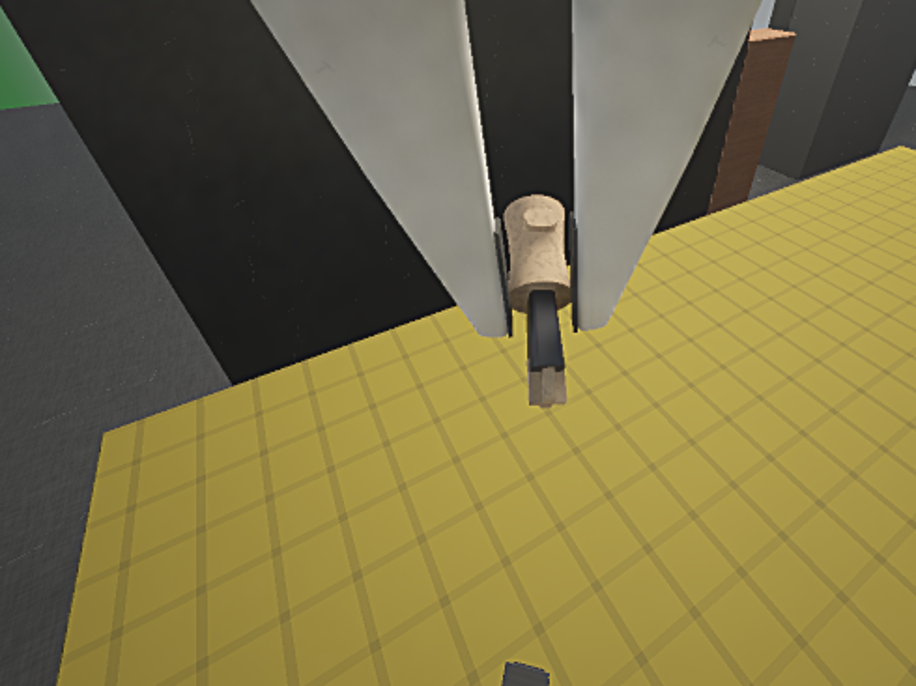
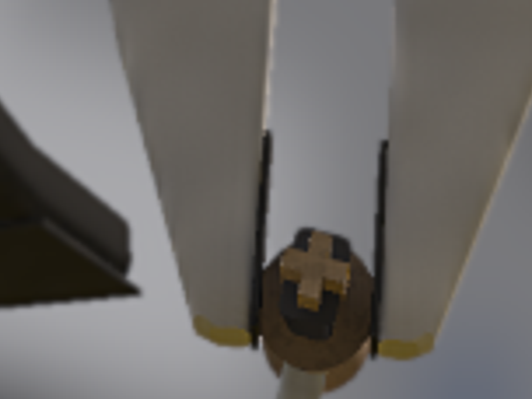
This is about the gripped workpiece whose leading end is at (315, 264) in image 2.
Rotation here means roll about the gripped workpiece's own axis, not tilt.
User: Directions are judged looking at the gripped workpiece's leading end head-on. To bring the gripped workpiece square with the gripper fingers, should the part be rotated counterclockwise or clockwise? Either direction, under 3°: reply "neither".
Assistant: counterclockwise
